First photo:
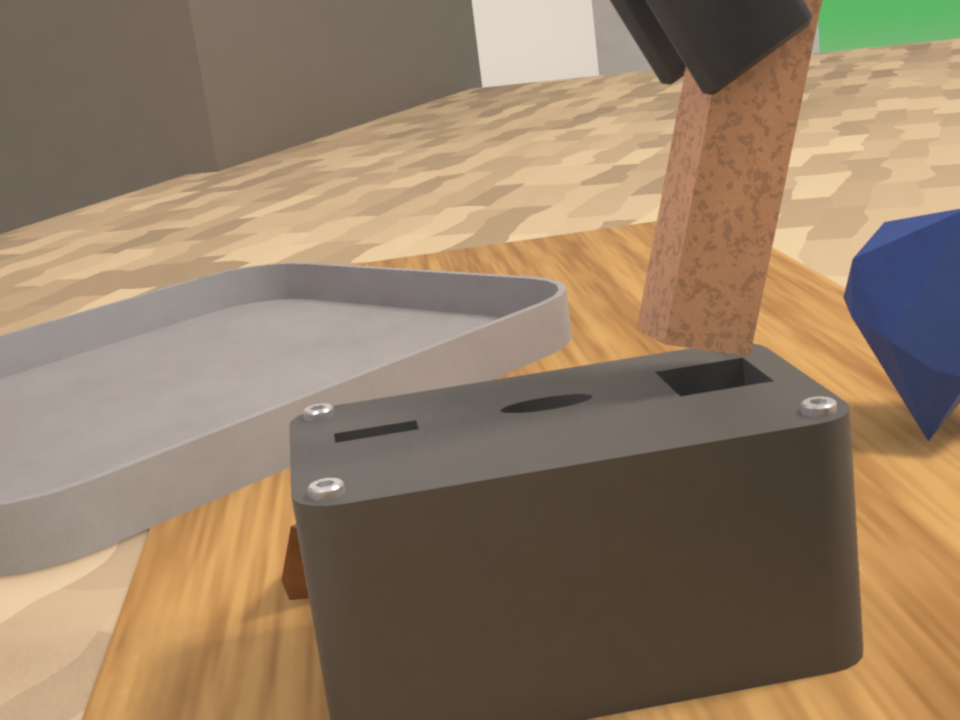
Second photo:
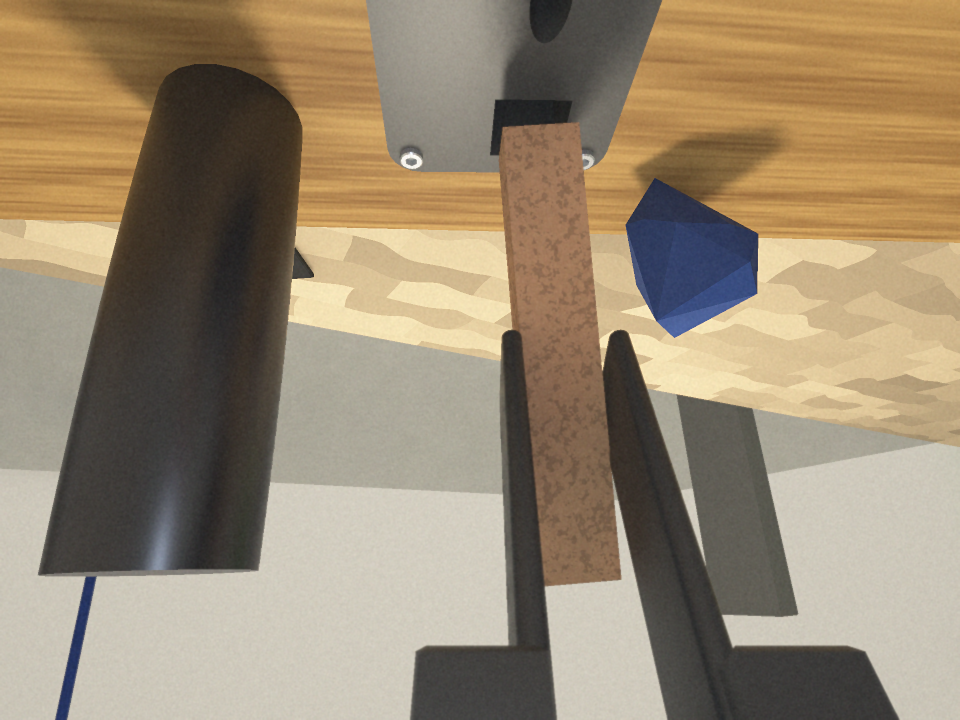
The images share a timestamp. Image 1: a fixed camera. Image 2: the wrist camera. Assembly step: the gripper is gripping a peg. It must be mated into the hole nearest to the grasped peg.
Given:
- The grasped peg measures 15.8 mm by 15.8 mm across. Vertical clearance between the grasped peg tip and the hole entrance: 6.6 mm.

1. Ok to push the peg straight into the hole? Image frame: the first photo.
Not yet. Swing the peg's back end 15.6° left and 8.2° towards the camera, pivoting on its tip. Twist it 2.6° clockwise, as seen from its back end. Shift the peg 3.1 mm right. Then guide it straight in.
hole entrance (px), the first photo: [712, 376]
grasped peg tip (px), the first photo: [692, 342]
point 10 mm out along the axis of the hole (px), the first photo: [708, 322]
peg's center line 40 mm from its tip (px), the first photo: [736, 115]
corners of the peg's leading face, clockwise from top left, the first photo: [636, 328], [717, 340], [750, 356], [664, 344]
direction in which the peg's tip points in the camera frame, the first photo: [-0.16, 0.97, 0.16]
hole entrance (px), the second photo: [528, 129]
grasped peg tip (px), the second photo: [536, 142]
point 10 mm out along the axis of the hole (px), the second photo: [531, 164]
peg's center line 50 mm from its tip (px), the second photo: [556, 369]
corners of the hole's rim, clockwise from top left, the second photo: [495, 99], [572, 100], [558, 155], [489, 155]
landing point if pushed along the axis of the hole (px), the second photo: [534, 119]
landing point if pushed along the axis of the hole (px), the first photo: [695, 377]
